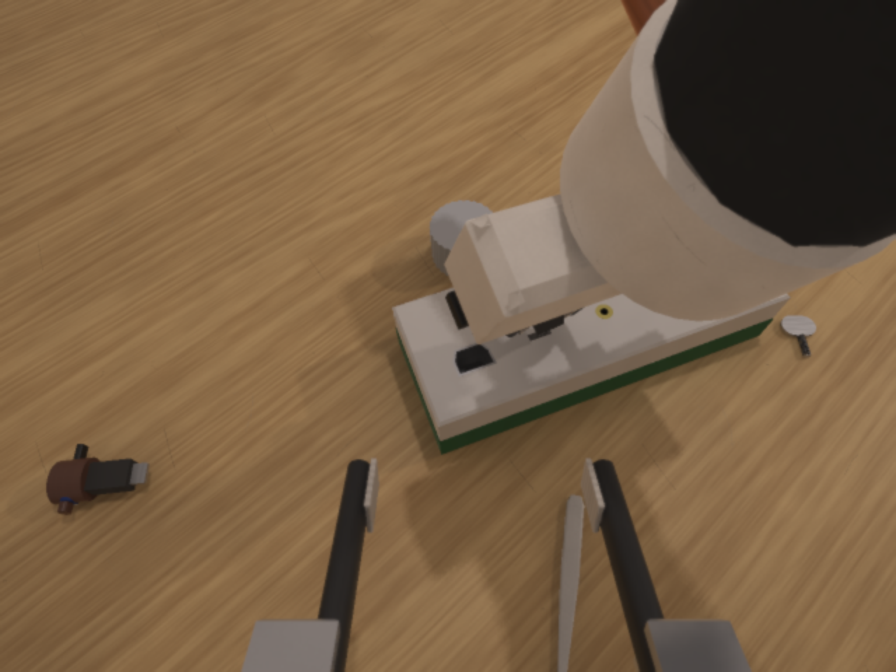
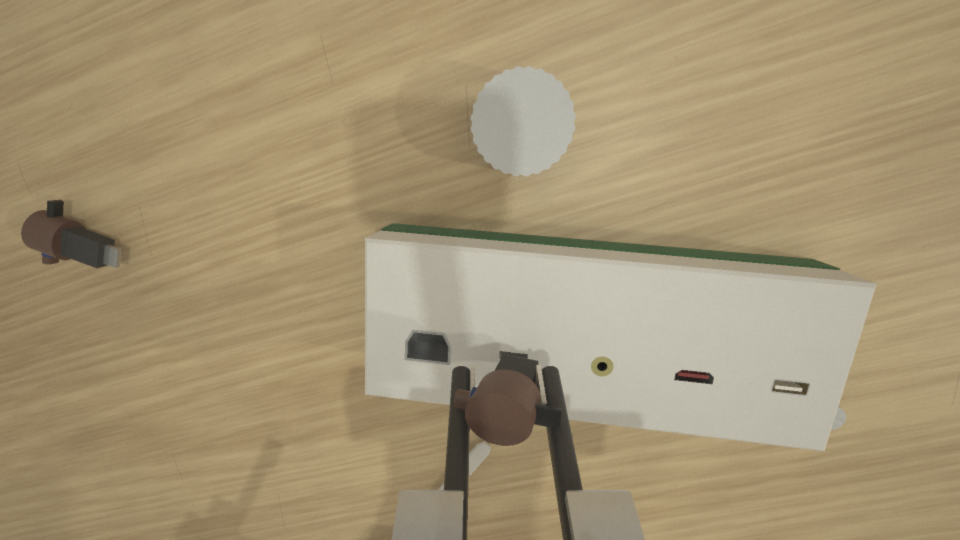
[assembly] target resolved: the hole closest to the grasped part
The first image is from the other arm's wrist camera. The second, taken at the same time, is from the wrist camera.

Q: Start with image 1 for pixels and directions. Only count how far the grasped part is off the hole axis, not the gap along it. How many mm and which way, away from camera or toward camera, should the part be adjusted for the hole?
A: 2.2 mm toward the camera.
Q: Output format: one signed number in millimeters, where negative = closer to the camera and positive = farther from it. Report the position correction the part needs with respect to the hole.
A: -2.2
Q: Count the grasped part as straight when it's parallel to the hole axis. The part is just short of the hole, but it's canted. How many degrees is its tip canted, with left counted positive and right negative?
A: -7.5°
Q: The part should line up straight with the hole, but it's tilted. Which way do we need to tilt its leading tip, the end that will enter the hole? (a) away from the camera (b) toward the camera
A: b
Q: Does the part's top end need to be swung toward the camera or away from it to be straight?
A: The top end needs to be swung away from the camera.
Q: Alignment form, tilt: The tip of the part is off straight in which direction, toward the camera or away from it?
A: The tip is off straight by 4.9° away from the camera.
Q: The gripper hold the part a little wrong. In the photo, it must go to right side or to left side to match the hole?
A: Left side
